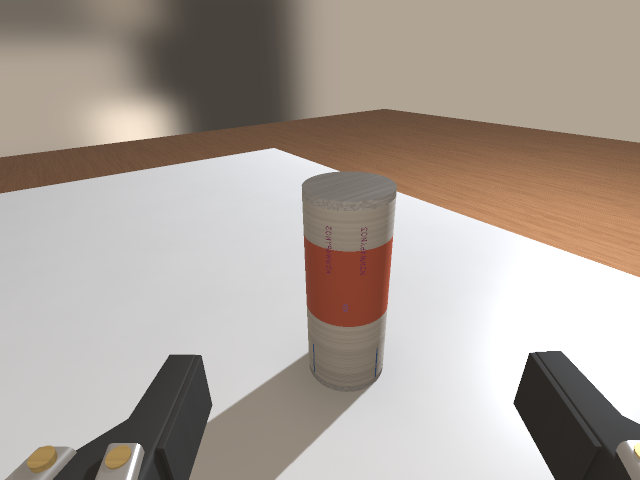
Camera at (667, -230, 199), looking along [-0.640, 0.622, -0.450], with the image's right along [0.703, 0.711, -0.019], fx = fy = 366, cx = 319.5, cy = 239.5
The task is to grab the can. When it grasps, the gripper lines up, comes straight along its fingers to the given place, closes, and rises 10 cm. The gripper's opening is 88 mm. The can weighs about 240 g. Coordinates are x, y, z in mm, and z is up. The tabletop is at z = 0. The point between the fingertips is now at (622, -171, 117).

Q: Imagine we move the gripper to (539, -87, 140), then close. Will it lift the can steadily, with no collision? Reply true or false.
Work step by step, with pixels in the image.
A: Open fingertips: (261, 178) and (424, 175)
Their height above the table: 140 mm
Way in: clear.
The fingers overlap it by 21 mm from their tips.
Width at the pads: 50 mm
Once gripped, the pads press on it about 15° from head-on.
Weight: about 240 g
Center of mass: (347, 284)
The pads can hold that.
Answer: true

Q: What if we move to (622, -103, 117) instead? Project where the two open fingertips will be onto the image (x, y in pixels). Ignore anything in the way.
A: (360, 284) and (583, 281)
